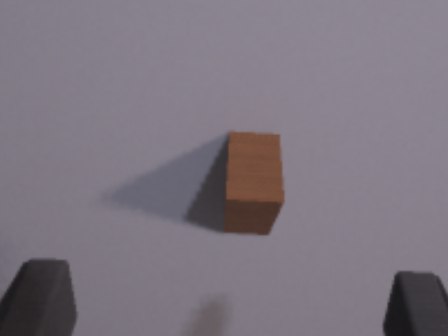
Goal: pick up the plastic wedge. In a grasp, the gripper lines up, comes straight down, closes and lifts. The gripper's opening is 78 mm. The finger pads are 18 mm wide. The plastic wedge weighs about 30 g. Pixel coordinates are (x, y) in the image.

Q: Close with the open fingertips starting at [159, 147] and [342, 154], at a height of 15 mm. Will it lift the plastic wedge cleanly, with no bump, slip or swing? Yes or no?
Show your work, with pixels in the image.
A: Way in: clear.
The fingers overlap it by 32 mm from their tips.
Width at the pads: 22 mm
Once gripped, the pads press on it head-on.
Weight: about 30 g
Center of mass: [251, 190], 18 mm horizontally from the middle of where it's gripped
The pads can hold that.
Answer: Yes
